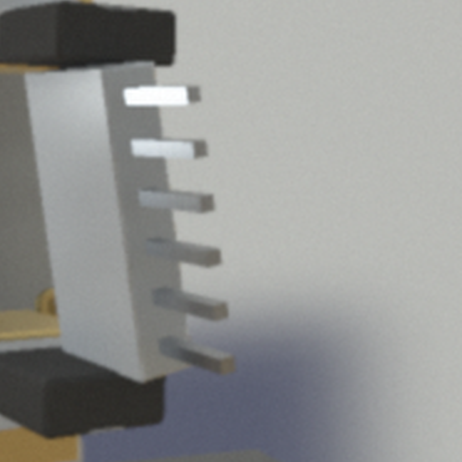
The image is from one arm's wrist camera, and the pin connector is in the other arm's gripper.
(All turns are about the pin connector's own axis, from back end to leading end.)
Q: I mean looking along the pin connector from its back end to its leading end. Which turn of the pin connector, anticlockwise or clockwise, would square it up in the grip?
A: anticlockwise
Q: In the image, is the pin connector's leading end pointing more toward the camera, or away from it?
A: toward
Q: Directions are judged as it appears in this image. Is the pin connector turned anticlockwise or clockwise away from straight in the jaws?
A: anticlockwise
